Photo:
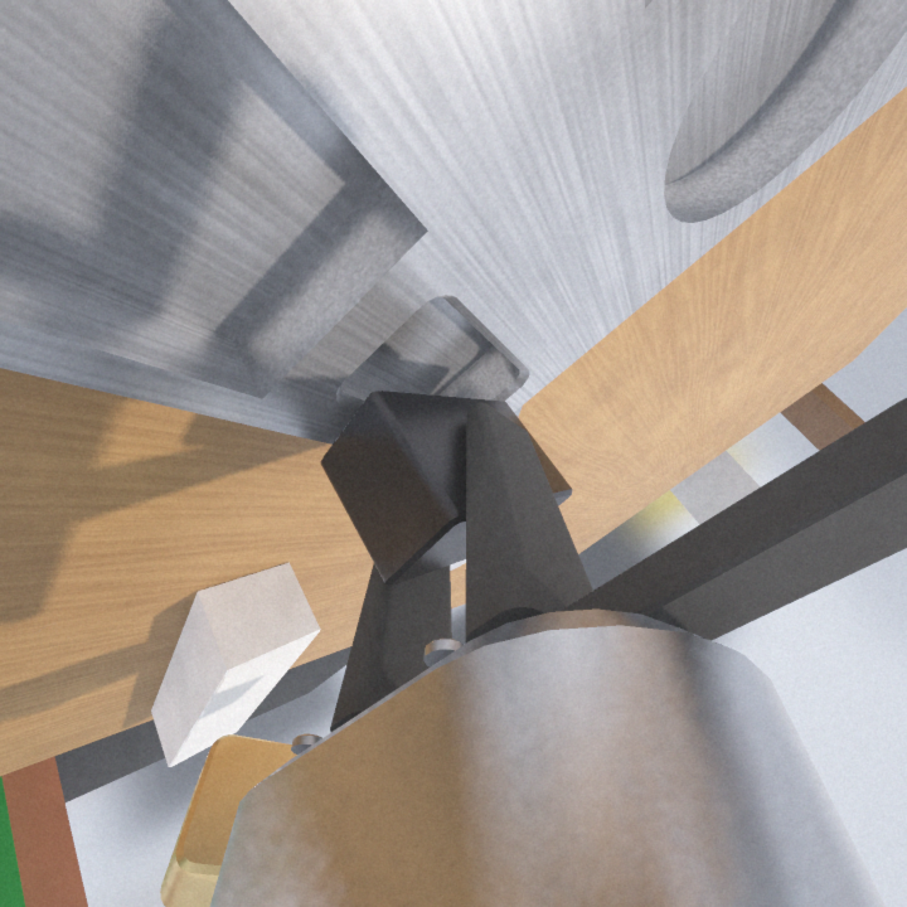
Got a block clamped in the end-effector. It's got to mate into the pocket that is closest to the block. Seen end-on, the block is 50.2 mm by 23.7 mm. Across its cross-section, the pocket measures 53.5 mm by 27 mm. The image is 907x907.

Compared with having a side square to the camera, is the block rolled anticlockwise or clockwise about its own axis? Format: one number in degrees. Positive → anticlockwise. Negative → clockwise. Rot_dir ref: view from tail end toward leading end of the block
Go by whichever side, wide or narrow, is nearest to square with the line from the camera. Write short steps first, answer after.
Across its leading end, its midline runs from (398, 455) to (448, 396)
Square to the camera, that would run from (385, 451) to (459, 403)
So it's rolled about 33° anticlockwise
Final answer: 33
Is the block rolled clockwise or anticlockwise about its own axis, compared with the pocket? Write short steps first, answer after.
Across its leading end, its midline runs from (398, 455) to (448, 396)
Matched to the pocket, that would run from (391, 454) to (455, 398)
So it's rolled about 16° anticlockwise
Final answer: anticlockwise
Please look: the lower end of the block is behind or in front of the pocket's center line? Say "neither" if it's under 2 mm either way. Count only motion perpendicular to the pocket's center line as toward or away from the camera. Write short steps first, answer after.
Leading end at (422, 427), pocket at (449, 385)
Gap along the axis ≈ 2.0 mm
Pushed straight in, it lands at (418, 421)
Its miss has a component of 11.5 px away from the viewer
Scale that way ≈ 1.92 px/mm
Offset = 11.5 / 1.92 = 6.0 mm
Final answer: behind
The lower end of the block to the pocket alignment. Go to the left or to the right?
right
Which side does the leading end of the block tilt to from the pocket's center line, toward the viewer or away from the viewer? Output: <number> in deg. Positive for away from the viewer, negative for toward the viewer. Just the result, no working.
0
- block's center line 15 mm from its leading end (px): (454, 475)
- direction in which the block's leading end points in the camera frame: [-0.52, -0.77, 0.36]
